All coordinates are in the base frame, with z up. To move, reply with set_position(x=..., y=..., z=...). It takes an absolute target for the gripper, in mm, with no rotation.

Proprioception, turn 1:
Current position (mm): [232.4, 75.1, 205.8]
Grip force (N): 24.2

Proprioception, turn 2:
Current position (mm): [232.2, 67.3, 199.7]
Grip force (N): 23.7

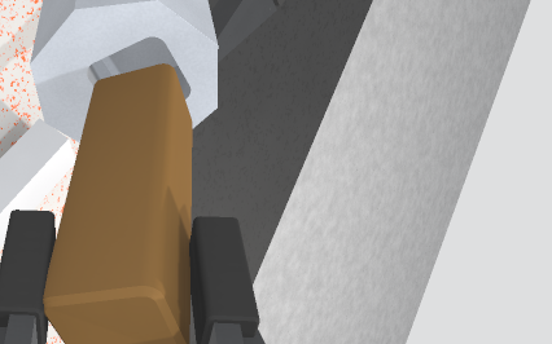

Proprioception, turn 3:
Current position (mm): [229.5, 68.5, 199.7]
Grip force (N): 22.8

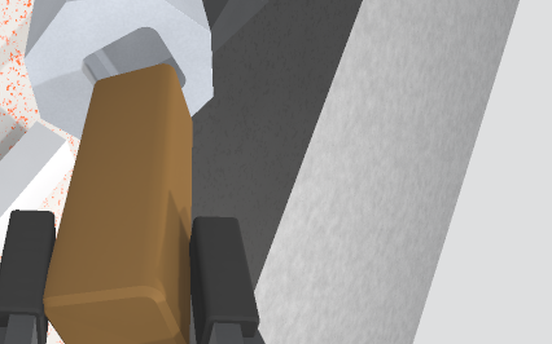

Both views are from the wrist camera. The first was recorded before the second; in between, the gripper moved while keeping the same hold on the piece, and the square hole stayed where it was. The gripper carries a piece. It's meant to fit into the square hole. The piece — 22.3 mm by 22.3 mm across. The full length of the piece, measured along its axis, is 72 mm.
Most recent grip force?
22.8 N
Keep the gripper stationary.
set_position(x=229.5, y=68.5, z=199.7)
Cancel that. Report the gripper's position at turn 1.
[232.4, 75.1, 205.8]
